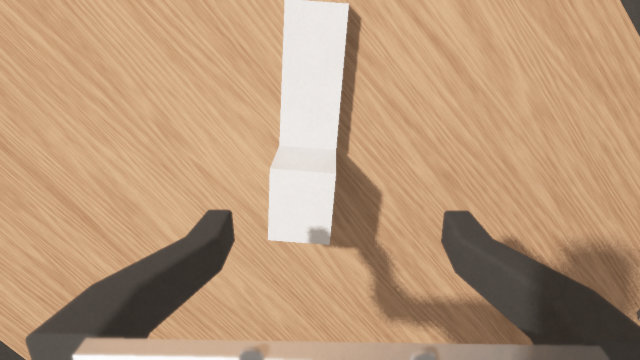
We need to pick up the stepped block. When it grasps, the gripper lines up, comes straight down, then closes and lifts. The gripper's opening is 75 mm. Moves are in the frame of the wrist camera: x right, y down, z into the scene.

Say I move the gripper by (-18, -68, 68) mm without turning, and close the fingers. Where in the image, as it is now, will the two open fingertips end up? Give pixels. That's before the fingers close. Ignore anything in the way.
(225, 81) and (370, 79)

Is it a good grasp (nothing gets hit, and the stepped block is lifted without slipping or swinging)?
No
